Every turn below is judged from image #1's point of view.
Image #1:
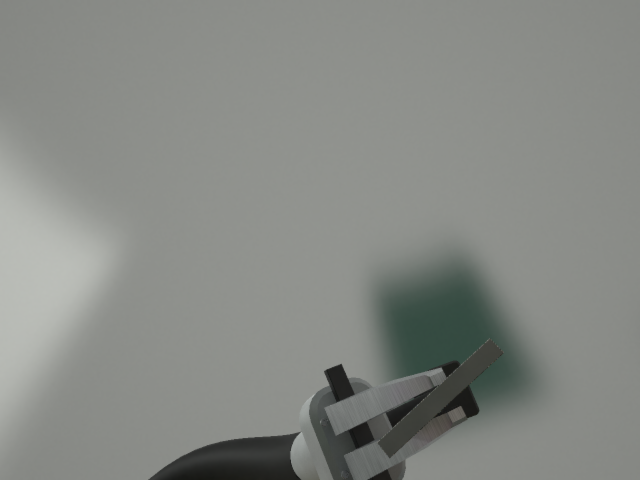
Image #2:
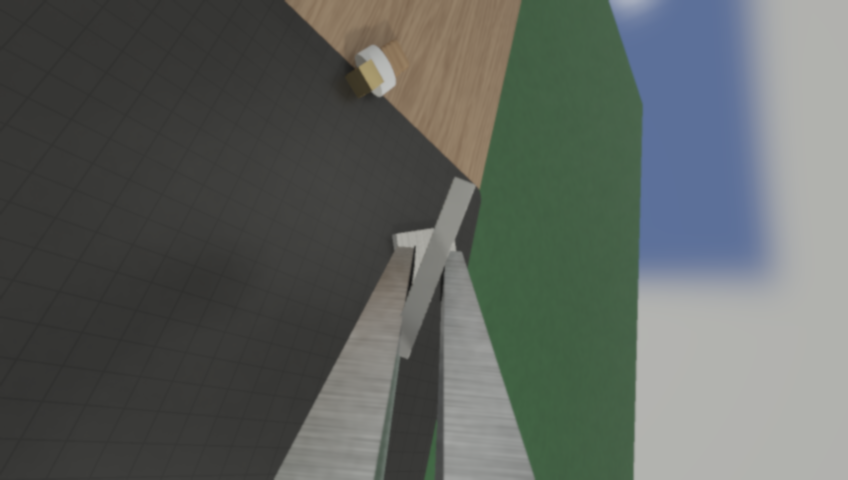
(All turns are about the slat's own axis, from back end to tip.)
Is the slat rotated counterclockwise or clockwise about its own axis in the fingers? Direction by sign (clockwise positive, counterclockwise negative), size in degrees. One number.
-16

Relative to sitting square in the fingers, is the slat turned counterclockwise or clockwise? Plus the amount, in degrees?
counterclockwise, 16°
